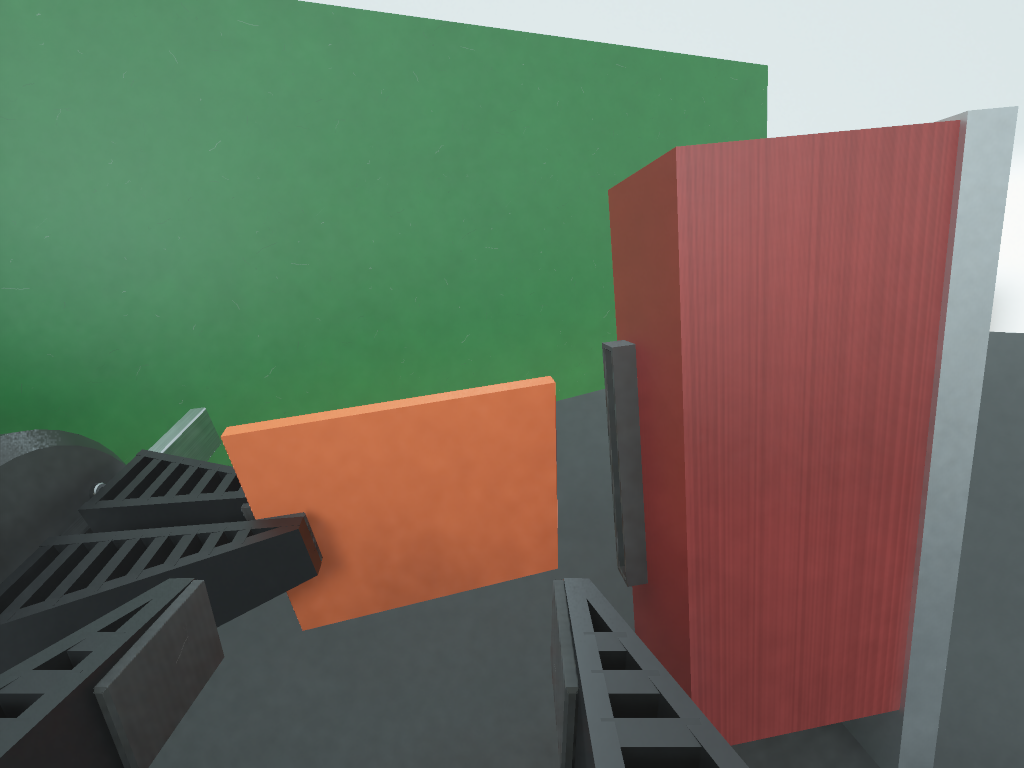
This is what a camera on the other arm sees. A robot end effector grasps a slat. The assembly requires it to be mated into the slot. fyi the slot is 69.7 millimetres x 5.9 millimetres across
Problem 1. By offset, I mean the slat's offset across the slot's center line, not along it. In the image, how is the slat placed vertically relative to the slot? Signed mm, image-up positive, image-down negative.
-1 mm
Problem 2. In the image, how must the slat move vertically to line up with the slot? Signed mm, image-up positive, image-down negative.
+1 mm
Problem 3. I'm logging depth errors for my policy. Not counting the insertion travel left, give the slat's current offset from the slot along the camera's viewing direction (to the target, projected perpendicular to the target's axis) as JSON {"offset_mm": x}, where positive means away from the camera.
{"offset_mm": 3}
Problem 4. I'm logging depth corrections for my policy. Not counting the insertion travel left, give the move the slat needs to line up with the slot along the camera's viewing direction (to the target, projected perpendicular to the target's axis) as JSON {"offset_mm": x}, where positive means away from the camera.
{"offset_mm": -3}
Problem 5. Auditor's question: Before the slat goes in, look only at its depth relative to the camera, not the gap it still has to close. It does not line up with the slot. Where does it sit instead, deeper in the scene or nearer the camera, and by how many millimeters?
Deeper in the scene, 3 mm
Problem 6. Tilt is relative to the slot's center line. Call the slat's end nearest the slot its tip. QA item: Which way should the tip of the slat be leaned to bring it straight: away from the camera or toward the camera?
The tip should be leaned 6° toward the camera.
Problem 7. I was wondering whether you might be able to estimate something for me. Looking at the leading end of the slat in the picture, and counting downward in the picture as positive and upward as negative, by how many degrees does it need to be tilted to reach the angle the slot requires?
+3°
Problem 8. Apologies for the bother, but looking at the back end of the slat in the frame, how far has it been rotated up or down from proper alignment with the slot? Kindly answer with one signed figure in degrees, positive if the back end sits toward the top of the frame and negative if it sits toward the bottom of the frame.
-3°
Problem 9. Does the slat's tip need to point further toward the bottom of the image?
Yes
